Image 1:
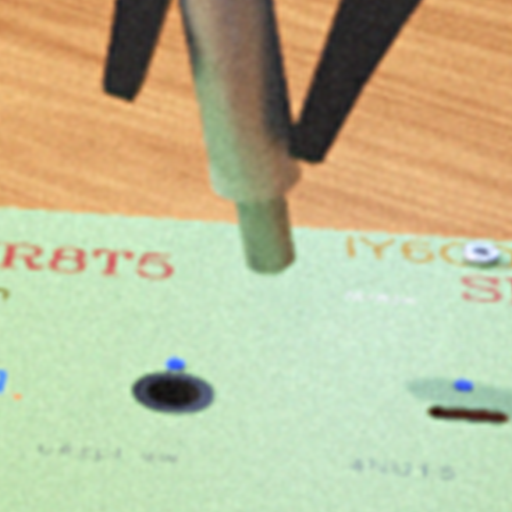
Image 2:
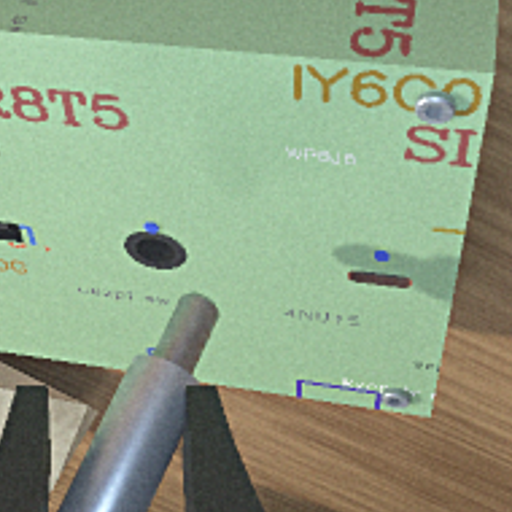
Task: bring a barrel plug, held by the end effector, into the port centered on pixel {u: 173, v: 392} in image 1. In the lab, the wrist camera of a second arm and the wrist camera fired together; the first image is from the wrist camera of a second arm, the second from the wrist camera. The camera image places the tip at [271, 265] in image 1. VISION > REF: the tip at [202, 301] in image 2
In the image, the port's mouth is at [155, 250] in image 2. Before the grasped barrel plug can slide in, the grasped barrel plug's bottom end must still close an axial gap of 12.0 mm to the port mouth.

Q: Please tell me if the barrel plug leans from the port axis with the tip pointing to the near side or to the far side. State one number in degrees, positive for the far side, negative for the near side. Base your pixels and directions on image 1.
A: 5
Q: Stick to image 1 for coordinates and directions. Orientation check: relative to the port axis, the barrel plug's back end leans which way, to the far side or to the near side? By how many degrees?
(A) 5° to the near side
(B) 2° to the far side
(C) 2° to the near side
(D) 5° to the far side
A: A
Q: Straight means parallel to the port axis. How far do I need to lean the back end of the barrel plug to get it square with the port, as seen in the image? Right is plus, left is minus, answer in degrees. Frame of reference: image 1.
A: 13°
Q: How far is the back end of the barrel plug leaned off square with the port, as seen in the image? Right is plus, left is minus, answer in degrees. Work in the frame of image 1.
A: -13°
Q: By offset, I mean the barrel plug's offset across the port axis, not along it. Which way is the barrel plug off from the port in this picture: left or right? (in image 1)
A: right
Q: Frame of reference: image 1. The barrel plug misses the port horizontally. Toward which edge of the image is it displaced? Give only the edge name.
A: right
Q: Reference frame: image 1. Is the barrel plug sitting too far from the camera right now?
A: Yes
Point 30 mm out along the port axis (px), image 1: [190, 137]
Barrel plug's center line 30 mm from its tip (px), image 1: [228, 16]
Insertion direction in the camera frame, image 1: [-0.01, 0.88, 0.47]
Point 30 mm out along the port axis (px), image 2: [104, 444]
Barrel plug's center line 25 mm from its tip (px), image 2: [118, 477]
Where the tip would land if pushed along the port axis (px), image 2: [219, 226]
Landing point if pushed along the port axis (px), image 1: [263, 362]
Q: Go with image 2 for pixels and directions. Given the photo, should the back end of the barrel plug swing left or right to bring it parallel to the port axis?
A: Right
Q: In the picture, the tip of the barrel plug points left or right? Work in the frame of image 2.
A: right
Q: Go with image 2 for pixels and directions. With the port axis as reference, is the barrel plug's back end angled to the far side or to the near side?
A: Far side
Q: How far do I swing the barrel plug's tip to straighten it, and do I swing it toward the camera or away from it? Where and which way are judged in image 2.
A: 8°, away from the camera
